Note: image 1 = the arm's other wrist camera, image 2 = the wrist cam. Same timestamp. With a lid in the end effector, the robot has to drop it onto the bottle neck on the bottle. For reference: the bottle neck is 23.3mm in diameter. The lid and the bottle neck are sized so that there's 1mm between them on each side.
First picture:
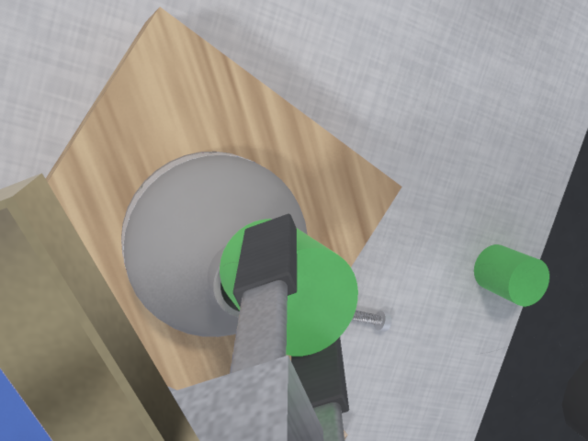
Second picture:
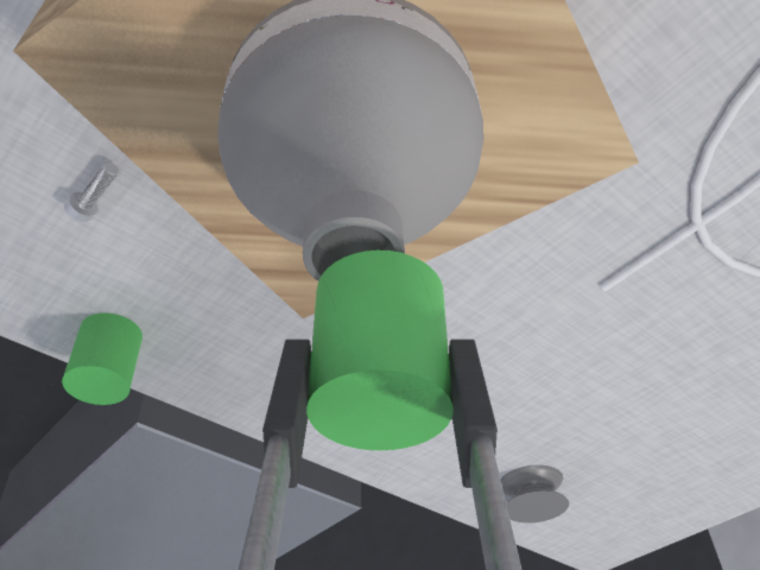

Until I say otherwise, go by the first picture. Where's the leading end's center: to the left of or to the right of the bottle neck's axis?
right
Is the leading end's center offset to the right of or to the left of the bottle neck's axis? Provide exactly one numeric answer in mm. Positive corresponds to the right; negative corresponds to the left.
3.3
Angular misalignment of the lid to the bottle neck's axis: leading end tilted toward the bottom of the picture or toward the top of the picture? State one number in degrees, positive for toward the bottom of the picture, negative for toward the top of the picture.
-1
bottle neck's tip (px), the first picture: (250, 283)
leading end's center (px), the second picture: (379, 294)
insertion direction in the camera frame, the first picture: [-0.34, -0.21, 0.92]
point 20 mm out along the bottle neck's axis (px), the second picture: (355, 324)
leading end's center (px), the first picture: (265, 265)
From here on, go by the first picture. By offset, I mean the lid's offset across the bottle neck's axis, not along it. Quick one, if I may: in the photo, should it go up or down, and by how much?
Down, 7.6 mm
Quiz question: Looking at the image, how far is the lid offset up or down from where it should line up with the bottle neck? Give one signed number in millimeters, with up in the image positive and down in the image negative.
+7.6 mm
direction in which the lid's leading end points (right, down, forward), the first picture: [-0.38, -0.23, 0.90]
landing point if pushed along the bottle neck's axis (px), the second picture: (379, 275)
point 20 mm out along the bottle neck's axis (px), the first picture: (269, 306)
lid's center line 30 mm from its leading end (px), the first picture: (305, 300)
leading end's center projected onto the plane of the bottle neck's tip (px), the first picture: (260, 259)
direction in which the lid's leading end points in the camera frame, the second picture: [0.00, -0.74, 0.68]
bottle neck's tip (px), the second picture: (353, 257)
